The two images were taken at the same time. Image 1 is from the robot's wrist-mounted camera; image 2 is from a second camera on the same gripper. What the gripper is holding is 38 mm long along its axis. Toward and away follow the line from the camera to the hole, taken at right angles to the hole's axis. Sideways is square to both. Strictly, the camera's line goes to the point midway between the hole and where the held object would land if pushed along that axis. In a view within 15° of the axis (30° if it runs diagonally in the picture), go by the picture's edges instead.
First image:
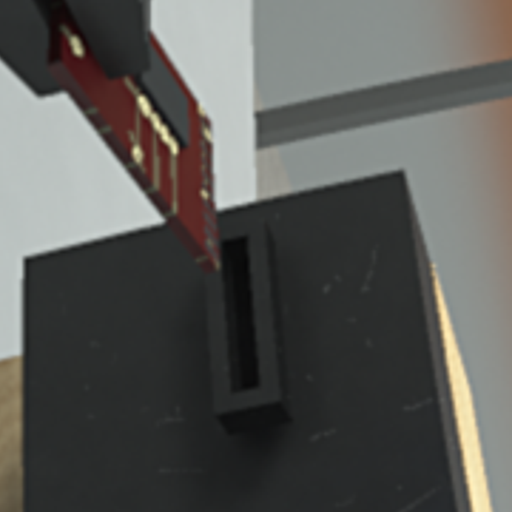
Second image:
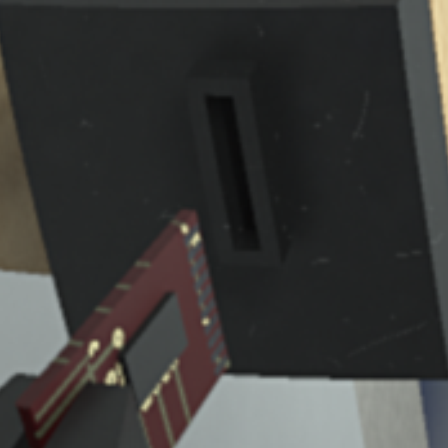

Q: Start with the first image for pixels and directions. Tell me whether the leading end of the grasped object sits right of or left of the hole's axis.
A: right
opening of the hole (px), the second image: (233, 175)
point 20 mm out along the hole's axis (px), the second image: (190, 252)
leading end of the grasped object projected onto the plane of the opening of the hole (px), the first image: (266, 312)
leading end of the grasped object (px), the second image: (206, 288)
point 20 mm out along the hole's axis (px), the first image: (195, 226)
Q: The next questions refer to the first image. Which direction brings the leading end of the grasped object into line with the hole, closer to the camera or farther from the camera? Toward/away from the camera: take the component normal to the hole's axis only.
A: farther
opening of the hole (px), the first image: (239, 311)
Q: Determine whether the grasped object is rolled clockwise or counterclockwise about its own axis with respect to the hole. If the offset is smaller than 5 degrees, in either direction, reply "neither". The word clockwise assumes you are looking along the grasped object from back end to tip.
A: neither
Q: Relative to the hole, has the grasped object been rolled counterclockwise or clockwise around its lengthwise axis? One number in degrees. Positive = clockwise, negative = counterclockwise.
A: 0
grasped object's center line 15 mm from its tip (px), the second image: (152, 361)
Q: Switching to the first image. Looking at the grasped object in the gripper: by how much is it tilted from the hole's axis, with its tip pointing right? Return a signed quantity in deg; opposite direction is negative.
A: 7
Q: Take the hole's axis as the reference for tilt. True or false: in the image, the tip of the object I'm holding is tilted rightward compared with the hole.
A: True
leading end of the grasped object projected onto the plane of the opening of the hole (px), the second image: (260, 182)
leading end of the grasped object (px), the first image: (209, 196)
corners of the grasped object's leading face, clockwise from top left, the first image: (200, 126), (212, 122), (220, 271), (206, 275)
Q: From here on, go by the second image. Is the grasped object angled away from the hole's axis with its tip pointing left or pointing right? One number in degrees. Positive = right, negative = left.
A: 6
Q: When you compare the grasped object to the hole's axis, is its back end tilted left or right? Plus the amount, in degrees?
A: left, 6 degrees
